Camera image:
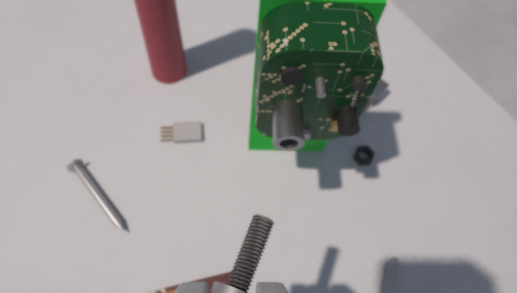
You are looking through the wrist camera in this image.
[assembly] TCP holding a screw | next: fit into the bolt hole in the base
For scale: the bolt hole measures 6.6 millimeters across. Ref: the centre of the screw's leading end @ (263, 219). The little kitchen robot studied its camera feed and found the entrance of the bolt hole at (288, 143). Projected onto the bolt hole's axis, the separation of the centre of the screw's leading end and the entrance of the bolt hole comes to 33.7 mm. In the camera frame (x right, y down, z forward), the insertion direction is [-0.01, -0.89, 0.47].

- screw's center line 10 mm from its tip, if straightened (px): (264, 258)
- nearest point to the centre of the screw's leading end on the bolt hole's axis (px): (293, 240)
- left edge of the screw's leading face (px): (253, 215)
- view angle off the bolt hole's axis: 62 degrees

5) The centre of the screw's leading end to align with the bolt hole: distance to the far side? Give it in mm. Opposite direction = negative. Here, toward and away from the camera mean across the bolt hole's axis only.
22.1

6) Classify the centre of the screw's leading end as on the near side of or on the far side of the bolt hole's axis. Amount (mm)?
near side, 22.1 mm

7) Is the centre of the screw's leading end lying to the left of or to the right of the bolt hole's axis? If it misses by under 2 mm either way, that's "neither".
left
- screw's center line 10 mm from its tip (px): (249, 255)
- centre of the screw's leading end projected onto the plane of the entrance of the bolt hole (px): (262, 109)
